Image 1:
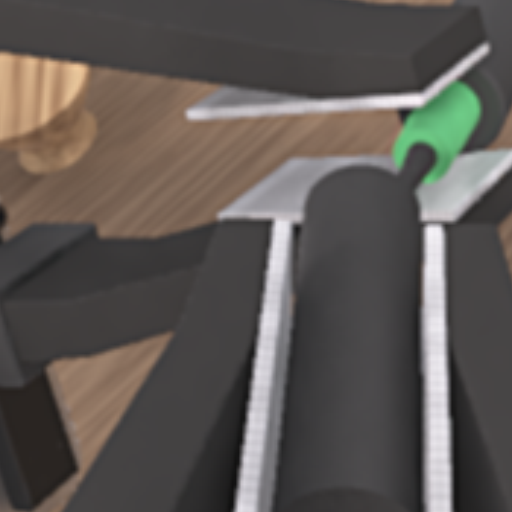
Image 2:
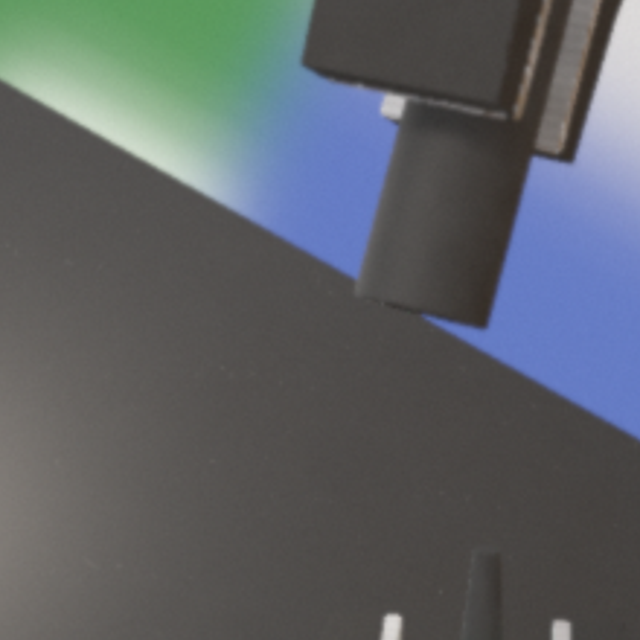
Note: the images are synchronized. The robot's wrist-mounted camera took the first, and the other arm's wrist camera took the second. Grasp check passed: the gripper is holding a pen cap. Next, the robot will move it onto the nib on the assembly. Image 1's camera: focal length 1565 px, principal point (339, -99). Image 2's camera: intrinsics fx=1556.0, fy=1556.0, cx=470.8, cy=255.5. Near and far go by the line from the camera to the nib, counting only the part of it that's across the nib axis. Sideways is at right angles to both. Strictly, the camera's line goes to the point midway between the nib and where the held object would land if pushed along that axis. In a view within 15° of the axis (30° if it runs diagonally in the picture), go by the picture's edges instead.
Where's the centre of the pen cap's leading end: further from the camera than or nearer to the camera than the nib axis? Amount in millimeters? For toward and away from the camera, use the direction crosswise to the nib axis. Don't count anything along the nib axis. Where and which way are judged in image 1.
Nearer, 7.8 mm

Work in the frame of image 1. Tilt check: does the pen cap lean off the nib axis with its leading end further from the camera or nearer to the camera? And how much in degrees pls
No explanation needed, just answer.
Nearer, 1°

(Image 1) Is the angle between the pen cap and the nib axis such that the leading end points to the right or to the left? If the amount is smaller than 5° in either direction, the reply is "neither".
Left

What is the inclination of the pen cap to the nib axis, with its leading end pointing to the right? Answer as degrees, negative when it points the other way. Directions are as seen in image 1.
-16

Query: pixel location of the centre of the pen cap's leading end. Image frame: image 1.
(362, 212)

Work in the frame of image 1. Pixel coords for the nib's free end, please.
(401, 192)

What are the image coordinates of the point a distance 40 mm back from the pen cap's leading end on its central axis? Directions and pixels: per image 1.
(349, 476)

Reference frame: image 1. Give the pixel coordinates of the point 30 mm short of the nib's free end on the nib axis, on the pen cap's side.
(333, 313)

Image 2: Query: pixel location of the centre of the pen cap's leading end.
(420, 313)

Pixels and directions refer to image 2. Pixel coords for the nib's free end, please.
(487, 549)

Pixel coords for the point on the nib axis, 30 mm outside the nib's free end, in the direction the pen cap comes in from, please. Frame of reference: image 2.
(504, 236)

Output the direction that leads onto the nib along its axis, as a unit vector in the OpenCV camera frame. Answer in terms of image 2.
[-0.05, 0.99, 0.13]

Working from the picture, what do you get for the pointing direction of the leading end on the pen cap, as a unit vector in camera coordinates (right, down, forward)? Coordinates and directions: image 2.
[-0.25, 0.97, -0.06]

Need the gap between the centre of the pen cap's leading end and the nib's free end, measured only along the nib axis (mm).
21.8 mm

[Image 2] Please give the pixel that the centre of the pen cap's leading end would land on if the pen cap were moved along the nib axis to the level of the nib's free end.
(409, 534)

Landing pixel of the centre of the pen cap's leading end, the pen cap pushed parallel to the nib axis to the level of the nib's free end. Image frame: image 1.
(409, 134)

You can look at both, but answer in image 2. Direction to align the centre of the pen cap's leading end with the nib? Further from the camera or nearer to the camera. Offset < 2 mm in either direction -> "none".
Nearer

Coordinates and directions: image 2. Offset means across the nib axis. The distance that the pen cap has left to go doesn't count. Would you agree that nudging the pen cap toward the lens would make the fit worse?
No
